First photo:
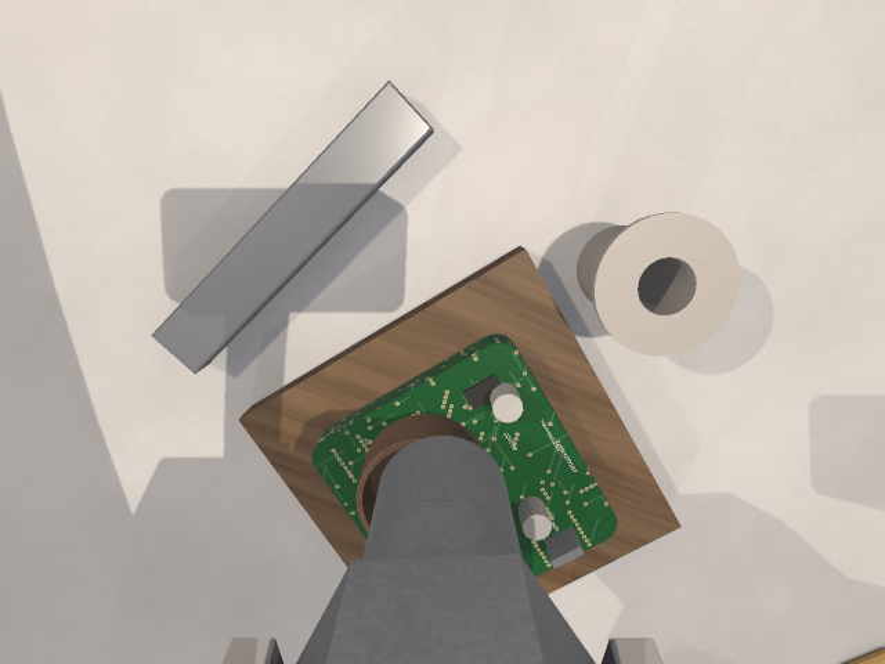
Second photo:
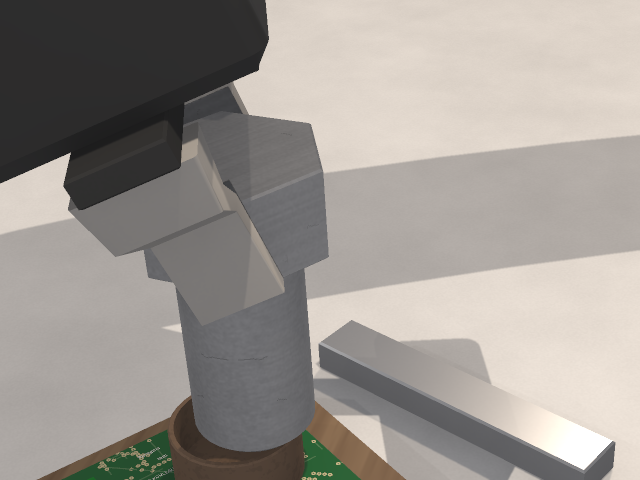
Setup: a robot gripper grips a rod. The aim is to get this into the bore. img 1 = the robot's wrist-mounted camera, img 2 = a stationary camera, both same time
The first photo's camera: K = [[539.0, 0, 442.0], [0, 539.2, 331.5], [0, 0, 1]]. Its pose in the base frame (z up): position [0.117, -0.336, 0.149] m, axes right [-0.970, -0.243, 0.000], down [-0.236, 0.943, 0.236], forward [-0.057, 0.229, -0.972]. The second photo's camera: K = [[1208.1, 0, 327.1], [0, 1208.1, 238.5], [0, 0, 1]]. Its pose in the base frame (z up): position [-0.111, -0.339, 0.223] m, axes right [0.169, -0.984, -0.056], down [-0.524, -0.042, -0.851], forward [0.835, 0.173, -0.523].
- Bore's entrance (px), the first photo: [423, 502]
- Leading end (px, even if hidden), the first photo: [442, 490]
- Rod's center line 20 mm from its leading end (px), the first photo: [442, 545]
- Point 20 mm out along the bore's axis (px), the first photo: [420, 556]
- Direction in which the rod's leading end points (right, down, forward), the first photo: [0.00, -0.24, 0.97]
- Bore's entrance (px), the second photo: [233, 421]
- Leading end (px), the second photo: [255, 417]
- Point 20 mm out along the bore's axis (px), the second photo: [225, 354]
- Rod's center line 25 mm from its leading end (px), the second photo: [246, 331]
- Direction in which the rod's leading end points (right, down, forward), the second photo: [0.06, 0.85, 0.52]
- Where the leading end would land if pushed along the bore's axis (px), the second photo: [257, 430]
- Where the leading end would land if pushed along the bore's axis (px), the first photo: [442, 480]
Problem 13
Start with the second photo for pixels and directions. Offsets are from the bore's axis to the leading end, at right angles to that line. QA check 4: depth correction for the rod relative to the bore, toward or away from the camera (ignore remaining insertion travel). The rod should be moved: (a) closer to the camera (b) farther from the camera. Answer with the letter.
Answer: b
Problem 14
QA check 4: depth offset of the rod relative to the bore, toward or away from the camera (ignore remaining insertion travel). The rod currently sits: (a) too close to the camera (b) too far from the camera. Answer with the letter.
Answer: a
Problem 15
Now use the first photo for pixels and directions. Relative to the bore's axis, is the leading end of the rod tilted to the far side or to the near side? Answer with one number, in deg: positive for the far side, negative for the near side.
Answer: 0
